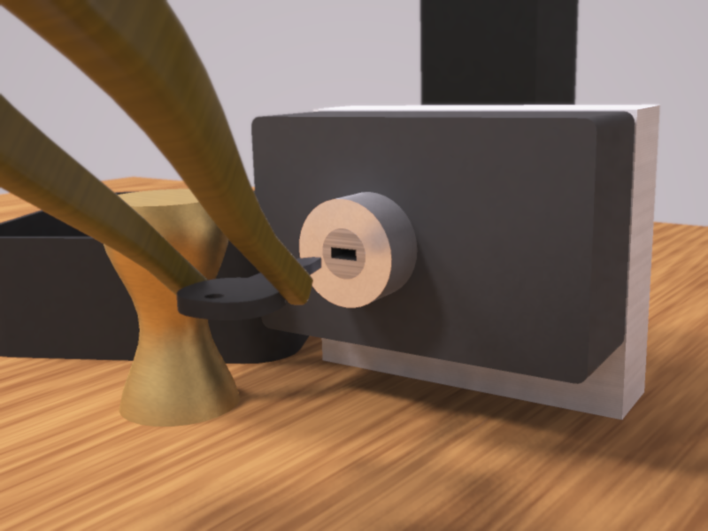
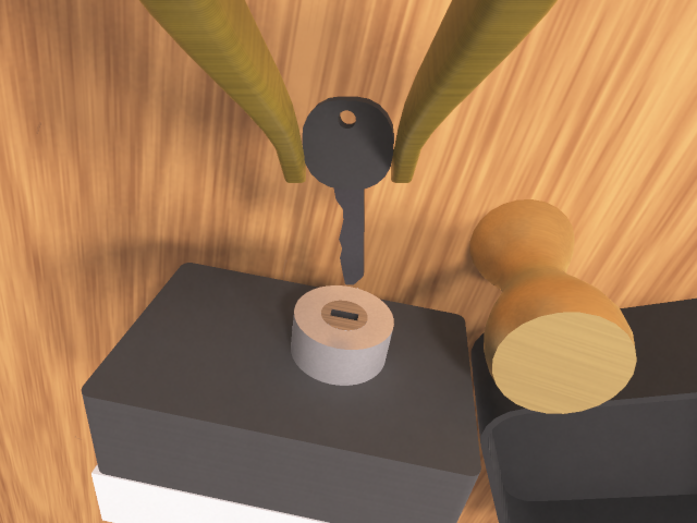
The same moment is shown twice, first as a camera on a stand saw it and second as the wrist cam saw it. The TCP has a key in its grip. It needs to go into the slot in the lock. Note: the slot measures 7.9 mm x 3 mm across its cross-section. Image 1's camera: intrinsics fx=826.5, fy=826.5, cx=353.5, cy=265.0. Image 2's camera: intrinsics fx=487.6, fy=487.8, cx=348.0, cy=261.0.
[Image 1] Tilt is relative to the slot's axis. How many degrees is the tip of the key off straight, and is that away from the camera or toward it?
8°, away from the camera

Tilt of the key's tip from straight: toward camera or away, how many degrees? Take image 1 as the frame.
Away, 8°

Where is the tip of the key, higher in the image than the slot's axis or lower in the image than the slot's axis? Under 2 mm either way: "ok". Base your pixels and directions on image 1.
ok

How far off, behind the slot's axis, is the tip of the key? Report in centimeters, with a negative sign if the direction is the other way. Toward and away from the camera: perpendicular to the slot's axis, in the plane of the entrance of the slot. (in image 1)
-0.01

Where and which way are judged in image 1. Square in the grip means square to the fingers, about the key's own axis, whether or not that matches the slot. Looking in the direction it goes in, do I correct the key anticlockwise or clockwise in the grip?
anticlockwise

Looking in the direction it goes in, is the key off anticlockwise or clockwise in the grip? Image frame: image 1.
clockwise
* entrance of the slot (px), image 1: (343,253)
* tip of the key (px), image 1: (317,262)
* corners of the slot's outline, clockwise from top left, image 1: (330,246), (356,249), (356,261), (331,258)
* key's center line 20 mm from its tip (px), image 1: (277,278)
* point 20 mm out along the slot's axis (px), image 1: (297,269)
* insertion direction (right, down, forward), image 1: [0.55, -0.20, 0.81]
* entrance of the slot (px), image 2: (344,314)
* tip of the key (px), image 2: (350,282)
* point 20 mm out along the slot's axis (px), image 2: (354,256)
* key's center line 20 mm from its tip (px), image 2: (349,216)
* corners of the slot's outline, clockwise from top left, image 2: (331,309), (358,314), (357,320), (330,315)
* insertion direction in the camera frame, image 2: [-0.14, 0.84, 0.53]
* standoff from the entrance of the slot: 1.17 cm
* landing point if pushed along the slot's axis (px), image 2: (344,315)
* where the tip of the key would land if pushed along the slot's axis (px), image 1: (343,253)
